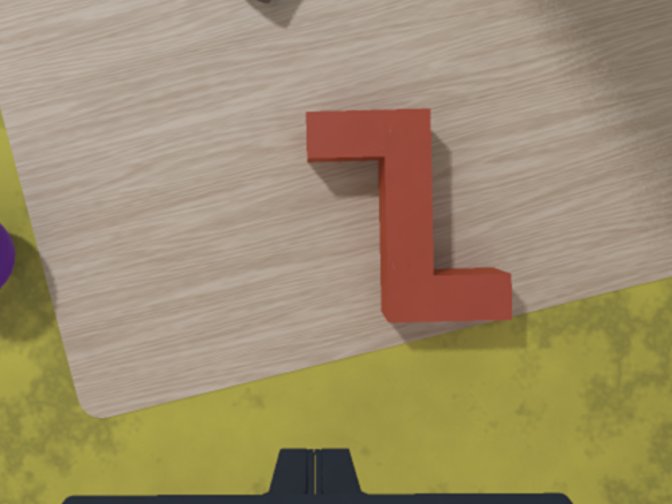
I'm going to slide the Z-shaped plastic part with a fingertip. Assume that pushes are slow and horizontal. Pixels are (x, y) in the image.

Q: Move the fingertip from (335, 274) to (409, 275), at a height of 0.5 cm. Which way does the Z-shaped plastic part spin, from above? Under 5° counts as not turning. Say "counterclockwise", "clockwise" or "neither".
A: counterclockwise

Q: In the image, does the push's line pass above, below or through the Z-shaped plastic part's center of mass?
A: Below it

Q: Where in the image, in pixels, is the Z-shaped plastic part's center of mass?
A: (404, 215)

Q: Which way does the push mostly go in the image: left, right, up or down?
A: right
